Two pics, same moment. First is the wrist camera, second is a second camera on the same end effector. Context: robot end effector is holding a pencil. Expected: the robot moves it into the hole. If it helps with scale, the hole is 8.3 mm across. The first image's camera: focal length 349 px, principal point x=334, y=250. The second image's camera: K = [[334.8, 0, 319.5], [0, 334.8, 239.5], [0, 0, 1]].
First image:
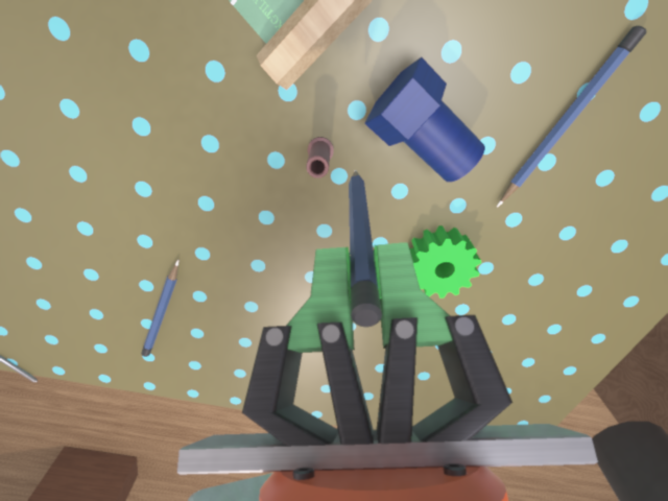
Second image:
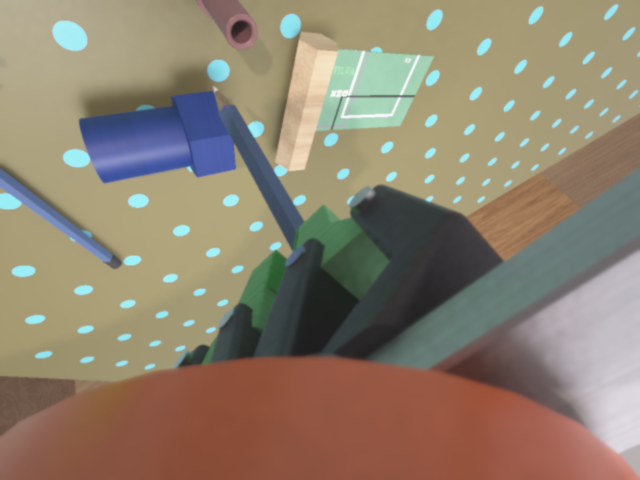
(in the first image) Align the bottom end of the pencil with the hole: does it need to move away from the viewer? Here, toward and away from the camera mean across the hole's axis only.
yes

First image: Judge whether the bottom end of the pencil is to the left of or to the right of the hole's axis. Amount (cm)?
right, 2.1 cm

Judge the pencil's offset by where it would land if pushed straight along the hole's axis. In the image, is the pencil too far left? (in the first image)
No
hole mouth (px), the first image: x=317, y=167
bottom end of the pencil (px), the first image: x=355, y=170
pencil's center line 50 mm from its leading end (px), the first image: x=358, y=208
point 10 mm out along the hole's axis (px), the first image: x=316, y=173
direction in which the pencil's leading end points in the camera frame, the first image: [0.03, -0.51, 0.86]
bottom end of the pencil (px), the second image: x=214, y=87
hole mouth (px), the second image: x=242, y=33
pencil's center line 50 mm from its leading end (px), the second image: x=261, y=170
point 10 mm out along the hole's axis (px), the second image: x=251, y=45
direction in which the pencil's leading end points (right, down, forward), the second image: [-0.45, -0.75, 0.49]
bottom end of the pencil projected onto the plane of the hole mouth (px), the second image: x=207, y=74
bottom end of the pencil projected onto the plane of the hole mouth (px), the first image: x=354, y=165
